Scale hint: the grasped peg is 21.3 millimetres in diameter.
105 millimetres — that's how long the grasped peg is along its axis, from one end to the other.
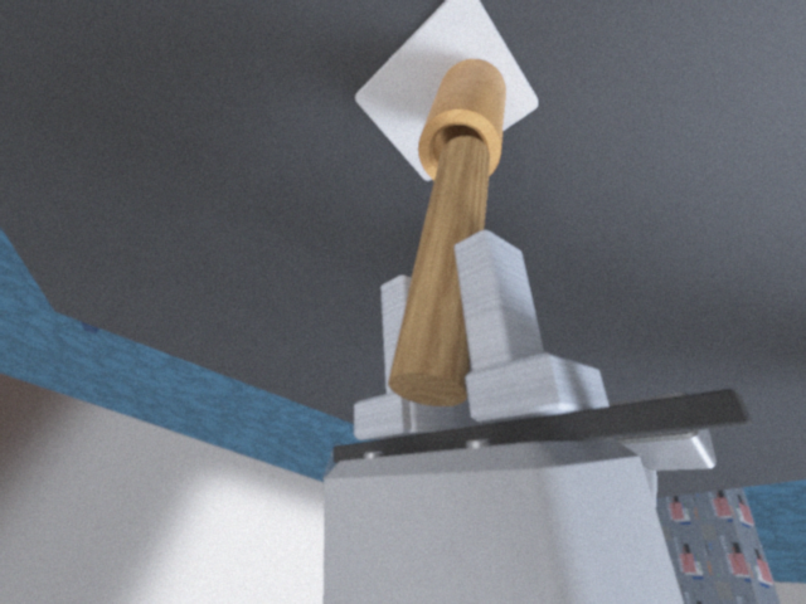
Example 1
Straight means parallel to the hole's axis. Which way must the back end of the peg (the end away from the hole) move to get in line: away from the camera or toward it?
Toward it
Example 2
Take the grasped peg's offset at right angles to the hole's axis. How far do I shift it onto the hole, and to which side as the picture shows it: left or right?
4 mm to the left
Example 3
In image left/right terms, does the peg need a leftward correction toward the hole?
Yes
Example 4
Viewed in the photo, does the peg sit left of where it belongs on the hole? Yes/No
No
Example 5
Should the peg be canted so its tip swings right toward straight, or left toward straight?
Right
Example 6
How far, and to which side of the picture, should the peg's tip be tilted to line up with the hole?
2° to the right
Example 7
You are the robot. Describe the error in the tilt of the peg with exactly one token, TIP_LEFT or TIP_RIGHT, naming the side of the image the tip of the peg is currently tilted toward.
TIP_LEFT
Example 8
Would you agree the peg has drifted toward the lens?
Yes
